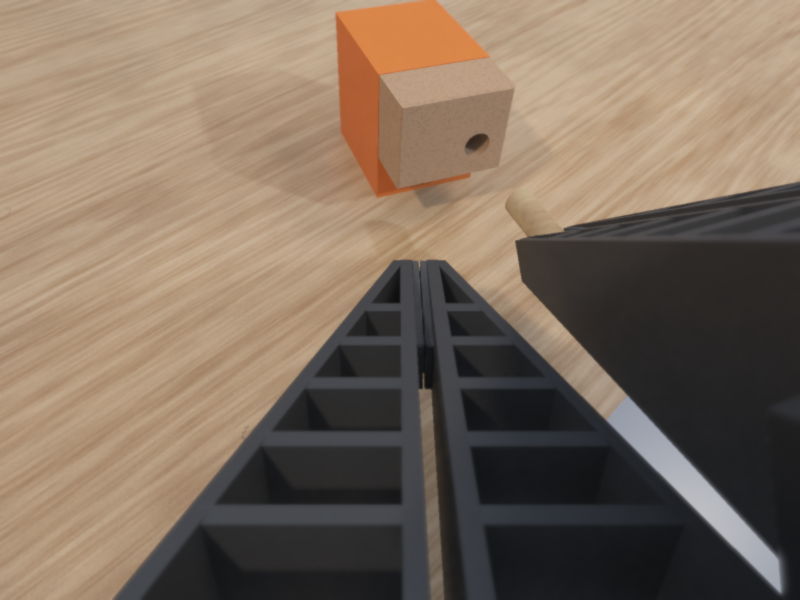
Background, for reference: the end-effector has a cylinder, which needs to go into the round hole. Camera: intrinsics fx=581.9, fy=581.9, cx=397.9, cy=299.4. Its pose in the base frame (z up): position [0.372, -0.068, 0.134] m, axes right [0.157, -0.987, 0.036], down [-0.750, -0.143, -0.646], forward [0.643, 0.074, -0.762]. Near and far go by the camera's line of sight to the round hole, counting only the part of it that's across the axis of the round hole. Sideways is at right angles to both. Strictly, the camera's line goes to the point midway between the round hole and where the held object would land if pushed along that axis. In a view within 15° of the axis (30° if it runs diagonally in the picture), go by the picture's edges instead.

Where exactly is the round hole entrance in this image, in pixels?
(477, 145)
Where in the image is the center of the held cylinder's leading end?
(516, 198)
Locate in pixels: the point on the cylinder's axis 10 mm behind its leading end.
(533, 220)
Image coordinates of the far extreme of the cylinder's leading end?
(520, 204)
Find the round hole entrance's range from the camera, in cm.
18.9 cm
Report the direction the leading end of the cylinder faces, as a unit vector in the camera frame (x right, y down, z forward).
[-0.36, -0.69, 0.63]
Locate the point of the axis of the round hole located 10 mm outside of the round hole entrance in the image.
(491, 164)
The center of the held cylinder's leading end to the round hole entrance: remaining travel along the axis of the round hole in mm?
26 mm
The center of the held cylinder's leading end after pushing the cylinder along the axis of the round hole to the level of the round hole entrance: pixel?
(476, 147)
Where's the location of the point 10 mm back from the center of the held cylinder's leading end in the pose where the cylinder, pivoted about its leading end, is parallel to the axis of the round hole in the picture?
(533, 221)
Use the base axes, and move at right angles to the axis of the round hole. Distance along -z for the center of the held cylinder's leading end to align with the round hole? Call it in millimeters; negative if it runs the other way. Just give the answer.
-1
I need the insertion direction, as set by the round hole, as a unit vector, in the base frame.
[0.86, 0.50, 0.00]
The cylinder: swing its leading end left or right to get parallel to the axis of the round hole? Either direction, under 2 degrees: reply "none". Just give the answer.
none
